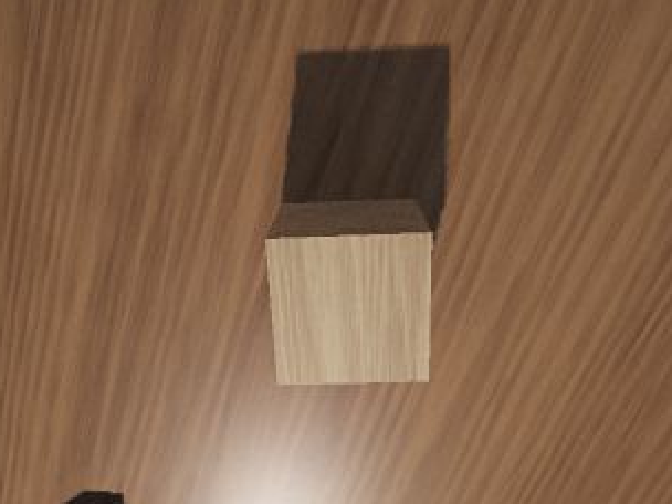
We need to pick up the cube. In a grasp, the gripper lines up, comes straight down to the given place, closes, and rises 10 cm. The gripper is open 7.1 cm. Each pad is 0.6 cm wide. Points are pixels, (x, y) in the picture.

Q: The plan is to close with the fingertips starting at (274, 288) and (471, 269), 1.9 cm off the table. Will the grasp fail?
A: No
